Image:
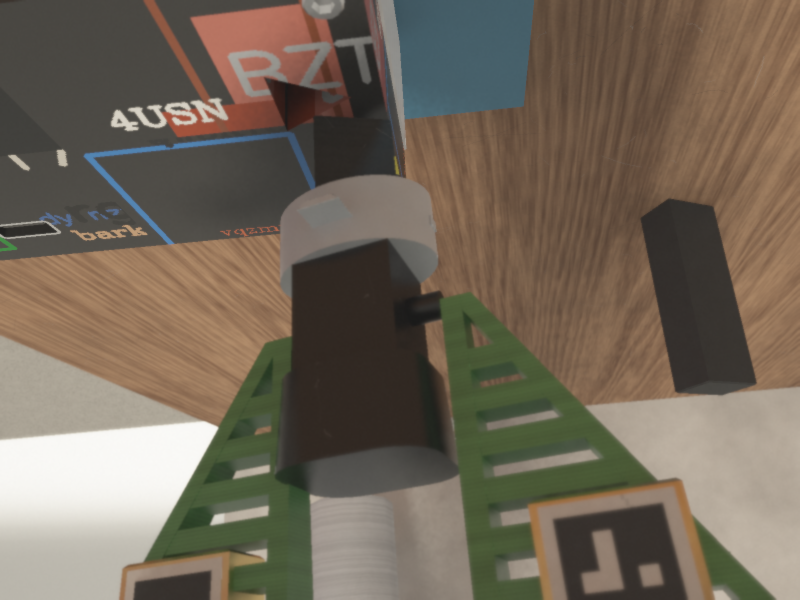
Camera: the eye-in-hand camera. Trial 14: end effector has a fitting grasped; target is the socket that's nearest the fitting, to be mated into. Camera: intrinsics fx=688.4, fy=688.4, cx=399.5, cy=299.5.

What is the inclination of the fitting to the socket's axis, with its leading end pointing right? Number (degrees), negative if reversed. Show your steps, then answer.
Leading end at [350, 132]
50 mm back along its center line: [365, 400]
If it were straight, that would be at [358, 413]
The difference has a component of 5.6 px right
At about 6.89 px/mm, that's 5.6 / 6.89 = 0.8 mm
Its tail end leans asin(0.8 / 50) = 1° that way, so its leading end points left
So: -1

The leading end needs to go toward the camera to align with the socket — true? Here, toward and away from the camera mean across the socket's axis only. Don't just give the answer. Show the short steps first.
Leading end at [350, 132], socket at [300, 102]
Gap along the axis ≈ 2.2 mm
Pushed straight in, it lands at [349, 121]
Its miss has a component of 18.1 px away from the camera
Scale that way ≈ 3.58 px/mm
Offset = 18.1 / 3.58 = 5.1 mm
So: Yes

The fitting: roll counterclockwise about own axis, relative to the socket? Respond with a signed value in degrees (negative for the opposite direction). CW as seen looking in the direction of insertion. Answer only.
14

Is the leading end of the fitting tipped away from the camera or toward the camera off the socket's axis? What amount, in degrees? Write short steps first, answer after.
If it were straight, the fitting would be seen about 55° from end-on
It's seen about 47° from end-on
Its tail end leans 55 - 47 = 8° toward the camera, so its leading end points away from the camera
So: 8 degrees away

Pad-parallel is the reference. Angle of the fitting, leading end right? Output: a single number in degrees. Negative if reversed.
0
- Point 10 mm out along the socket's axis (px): [300, 153]
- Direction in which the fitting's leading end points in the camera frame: [-0.08, -0.87, 0.48]
